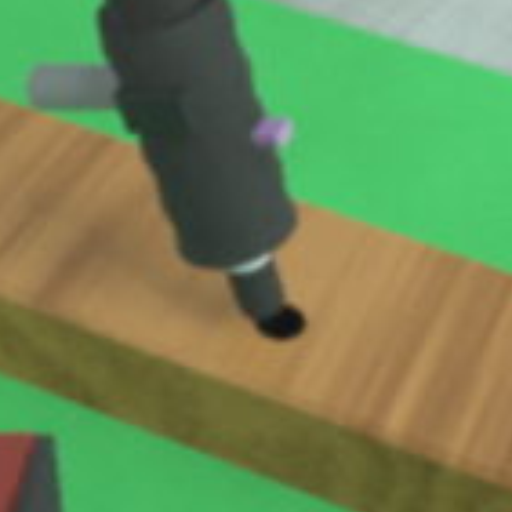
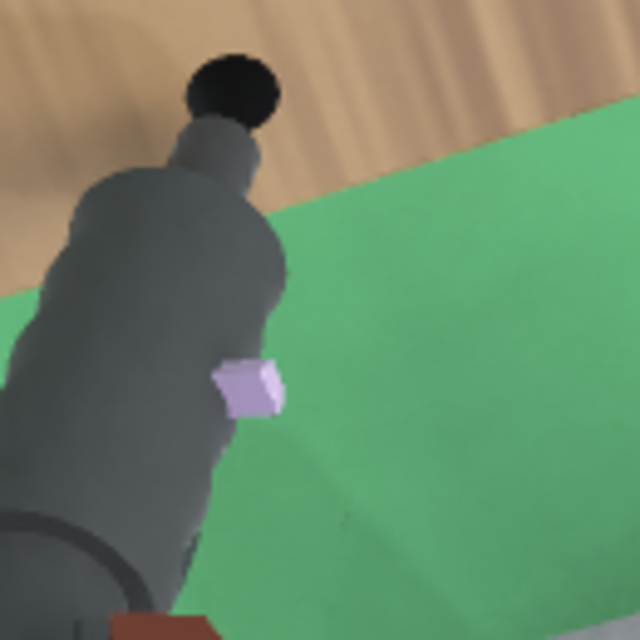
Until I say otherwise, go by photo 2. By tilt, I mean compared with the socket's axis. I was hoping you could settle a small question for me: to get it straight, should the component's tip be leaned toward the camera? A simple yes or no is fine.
No
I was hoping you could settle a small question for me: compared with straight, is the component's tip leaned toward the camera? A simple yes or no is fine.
Yes
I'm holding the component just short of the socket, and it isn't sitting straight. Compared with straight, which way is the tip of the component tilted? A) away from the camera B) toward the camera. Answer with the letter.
B
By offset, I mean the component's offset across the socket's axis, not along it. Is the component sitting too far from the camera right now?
Yes
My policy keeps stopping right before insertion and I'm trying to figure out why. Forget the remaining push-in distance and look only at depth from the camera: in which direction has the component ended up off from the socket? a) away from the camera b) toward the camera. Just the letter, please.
a
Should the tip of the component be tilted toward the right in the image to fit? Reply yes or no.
no
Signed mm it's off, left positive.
1.1 mm
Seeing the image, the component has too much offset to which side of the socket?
The left
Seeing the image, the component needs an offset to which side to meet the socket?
The right
